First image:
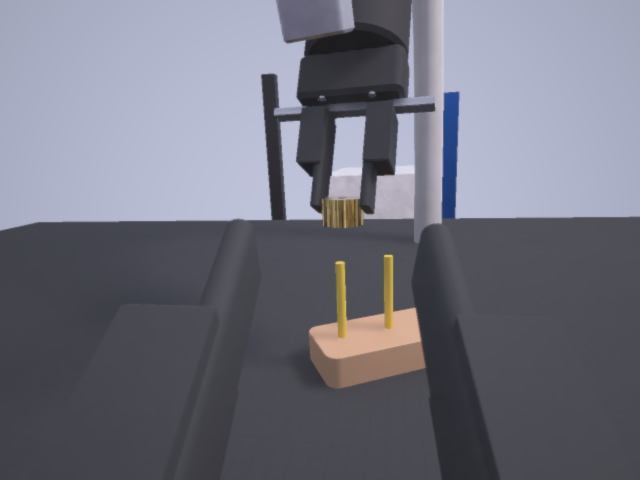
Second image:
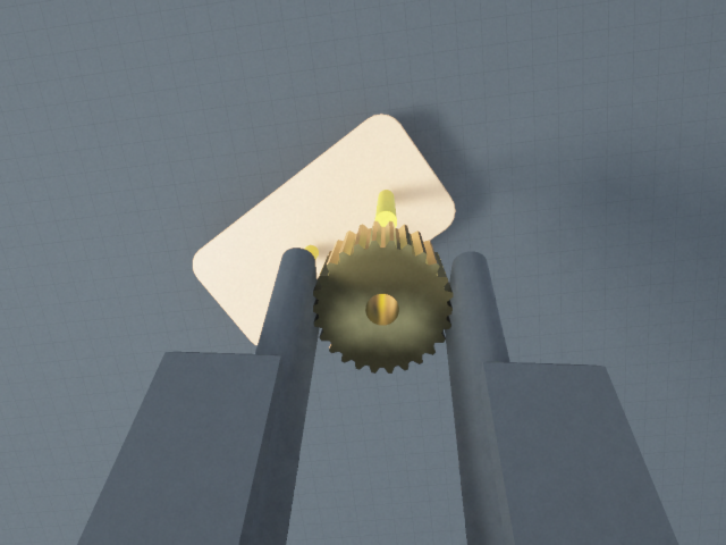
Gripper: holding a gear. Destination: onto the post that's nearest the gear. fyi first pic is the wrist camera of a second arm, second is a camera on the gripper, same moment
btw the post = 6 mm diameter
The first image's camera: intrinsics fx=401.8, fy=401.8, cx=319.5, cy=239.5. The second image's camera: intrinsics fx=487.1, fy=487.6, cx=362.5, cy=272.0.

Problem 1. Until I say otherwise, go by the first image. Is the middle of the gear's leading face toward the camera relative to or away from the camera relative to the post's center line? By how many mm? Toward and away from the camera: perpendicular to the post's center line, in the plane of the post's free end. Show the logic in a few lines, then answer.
Leading end at (342,224), post at (339,262)
Gap along the axis ≈ 23.9 mm
Pushed straight on, it lands at (344,259)
Its miss has a component of 3.5 px away from the camera
Scale that way ≈ 0.42 px/mm
Offset = 3.5 / 0.42 = 8.3 mm
=> away, 8.3 mm
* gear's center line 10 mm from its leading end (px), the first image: (342,209)
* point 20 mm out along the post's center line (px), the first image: (338,233)
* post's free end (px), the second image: (385,222)
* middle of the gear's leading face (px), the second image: (383,280)
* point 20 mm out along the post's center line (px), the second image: (385,237)
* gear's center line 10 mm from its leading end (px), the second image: (382,295)
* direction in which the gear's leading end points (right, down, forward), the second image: [0.05, -0.30, 0.95]
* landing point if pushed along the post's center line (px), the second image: (383,254)
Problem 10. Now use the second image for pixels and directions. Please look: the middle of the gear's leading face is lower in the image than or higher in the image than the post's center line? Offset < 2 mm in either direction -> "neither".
lower
